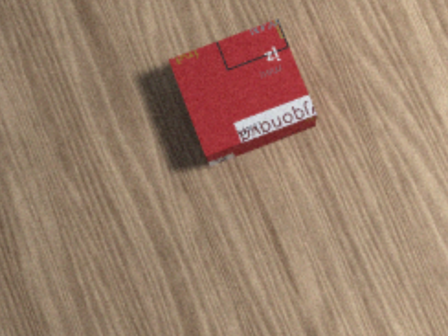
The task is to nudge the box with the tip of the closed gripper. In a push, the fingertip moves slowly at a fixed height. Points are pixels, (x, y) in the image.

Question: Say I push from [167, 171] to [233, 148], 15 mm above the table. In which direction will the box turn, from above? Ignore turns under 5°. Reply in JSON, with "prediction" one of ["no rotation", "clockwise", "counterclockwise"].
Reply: {"prediction": "counterclockwise"}
